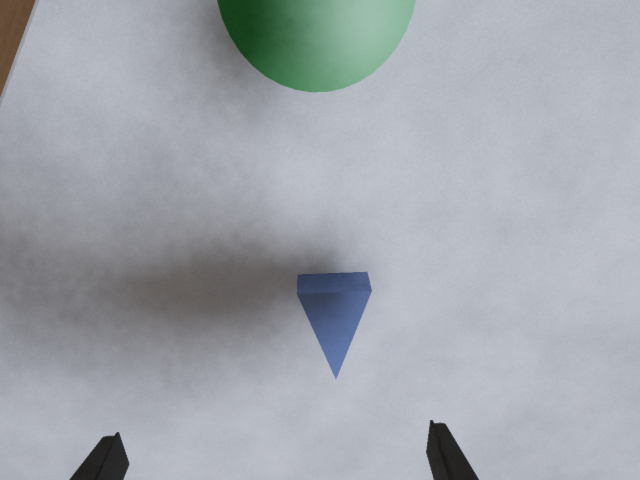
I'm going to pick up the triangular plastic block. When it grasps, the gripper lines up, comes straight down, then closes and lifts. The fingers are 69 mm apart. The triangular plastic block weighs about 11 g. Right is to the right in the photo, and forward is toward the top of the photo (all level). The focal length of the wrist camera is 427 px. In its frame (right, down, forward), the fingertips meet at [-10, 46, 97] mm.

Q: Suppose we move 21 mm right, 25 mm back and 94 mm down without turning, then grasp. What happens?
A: It's held firmly, and lifts cleanly.

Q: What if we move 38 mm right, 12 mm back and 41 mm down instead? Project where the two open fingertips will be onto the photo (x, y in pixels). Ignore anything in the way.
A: [296, 361] and [506, 354]

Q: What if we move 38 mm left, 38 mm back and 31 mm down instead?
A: [66, 448] and [275, 440]
